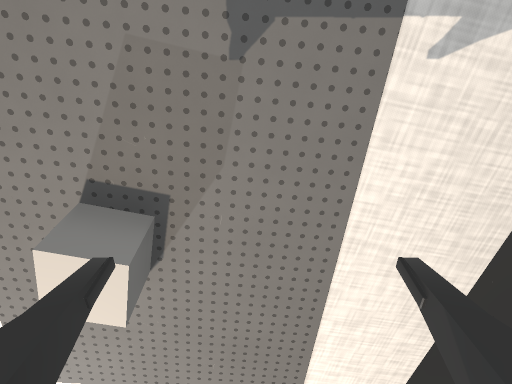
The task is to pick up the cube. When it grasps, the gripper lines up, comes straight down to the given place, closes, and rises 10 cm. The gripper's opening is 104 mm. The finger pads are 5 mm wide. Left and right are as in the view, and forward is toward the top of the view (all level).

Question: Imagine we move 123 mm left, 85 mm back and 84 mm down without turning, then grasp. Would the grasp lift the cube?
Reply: Yes.
